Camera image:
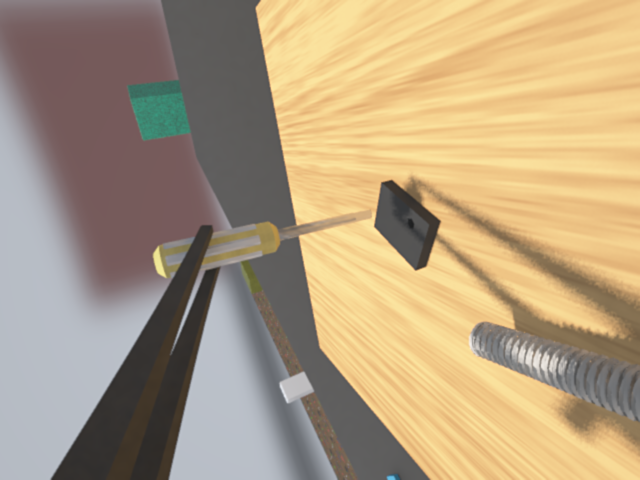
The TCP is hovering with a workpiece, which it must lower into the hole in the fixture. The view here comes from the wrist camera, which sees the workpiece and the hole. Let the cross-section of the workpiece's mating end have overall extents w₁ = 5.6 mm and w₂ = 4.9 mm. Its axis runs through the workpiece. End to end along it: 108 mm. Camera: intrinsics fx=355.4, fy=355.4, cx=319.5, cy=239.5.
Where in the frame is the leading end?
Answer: (370, 213)

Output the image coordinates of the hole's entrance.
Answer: (410, 223)

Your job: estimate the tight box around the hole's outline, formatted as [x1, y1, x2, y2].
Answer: [406, 218, 413, 228]

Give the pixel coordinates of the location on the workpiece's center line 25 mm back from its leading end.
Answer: (327, 223)

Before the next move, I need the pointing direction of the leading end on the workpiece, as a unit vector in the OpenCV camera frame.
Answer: [0.92, -0.23, 0.31]

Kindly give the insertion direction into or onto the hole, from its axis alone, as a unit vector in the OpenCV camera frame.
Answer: [0.90, -0.27, 0.35]

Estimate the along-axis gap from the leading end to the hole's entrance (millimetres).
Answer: 22.3

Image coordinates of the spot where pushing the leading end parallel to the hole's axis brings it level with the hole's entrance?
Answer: (403, 204)

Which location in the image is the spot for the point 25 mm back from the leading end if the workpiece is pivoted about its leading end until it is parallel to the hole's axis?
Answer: (328, 225)

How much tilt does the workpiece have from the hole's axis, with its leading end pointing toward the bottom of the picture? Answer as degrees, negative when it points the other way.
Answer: 3

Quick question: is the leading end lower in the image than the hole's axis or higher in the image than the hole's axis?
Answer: Higher

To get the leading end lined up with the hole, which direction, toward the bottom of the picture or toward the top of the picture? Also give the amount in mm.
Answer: 11.5 mm down

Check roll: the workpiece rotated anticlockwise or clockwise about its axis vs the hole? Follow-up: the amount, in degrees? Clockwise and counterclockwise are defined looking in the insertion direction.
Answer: Unclear from this view: somewhere between 9 deg clockwise and 31 deg anticlockwise. I'd look again from closer, or from another side.

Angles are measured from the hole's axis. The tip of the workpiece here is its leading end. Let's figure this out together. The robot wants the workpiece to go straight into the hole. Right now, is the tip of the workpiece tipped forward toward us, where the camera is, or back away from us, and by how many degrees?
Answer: Forward toward us, 3 degrees.

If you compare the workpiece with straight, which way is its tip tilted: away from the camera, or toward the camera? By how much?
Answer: Toward the camera, 3 degrees

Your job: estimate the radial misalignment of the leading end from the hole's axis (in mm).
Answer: 11.5
